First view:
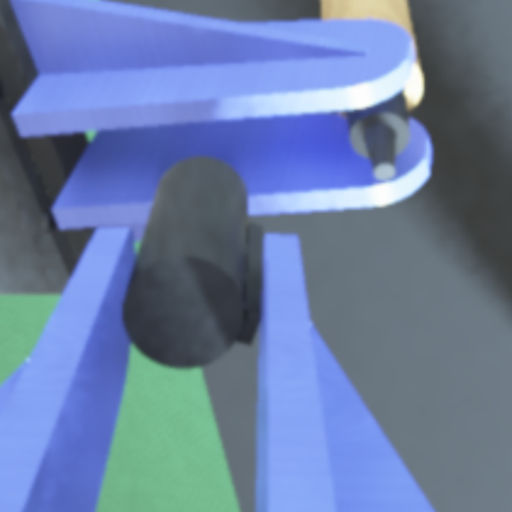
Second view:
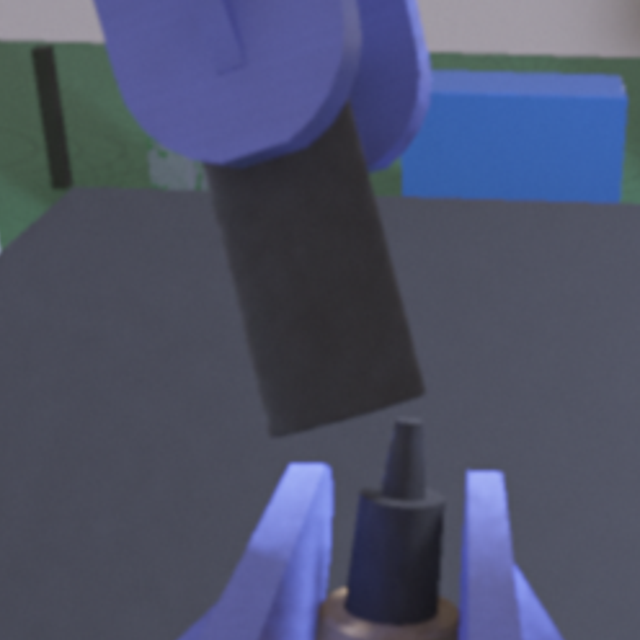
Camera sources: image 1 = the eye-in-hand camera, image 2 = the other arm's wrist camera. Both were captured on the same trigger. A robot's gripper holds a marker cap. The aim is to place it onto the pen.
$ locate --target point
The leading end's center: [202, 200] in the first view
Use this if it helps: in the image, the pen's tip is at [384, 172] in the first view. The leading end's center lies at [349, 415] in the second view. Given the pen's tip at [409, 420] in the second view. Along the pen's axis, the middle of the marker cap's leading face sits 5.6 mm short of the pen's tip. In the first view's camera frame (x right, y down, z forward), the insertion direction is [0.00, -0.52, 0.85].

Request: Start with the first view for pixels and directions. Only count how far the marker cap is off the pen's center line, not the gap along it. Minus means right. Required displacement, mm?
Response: -32 mm

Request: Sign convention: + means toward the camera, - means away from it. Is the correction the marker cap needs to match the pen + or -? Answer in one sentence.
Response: The correction is +.

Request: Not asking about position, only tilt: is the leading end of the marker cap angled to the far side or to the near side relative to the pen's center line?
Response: far side
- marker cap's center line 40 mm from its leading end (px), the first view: [183, 312]
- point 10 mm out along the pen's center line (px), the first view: [389, 212]
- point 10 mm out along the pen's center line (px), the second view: [417, 344]
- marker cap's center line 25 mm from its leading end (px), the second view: [289, 180]
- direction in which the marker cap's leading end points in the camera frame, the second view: [0.26, 0.96, -0.10]
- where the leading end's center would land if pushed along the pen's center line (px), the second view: [343, 471]
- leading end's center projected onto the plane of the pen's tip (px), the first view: [204, 178]

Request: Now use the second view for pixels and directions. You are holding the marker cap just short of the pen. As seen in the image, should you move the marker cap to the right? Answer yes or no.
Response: Yes
